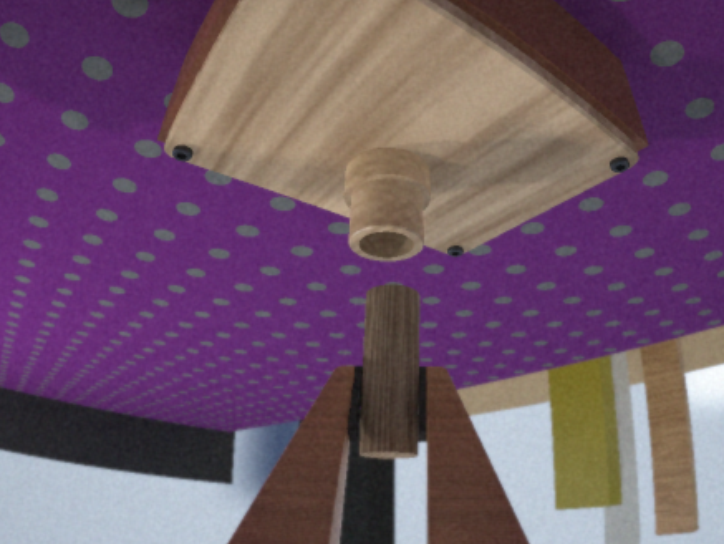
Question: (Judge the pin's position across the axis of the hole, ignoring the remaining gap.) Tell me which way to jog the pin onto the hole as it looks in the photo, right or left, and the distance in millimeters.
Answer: Left, 2 millimeters
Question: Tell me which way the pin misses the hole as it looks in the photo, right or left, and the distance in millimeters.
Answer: Right, 2 millimeters
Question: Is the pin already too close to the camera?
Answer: No
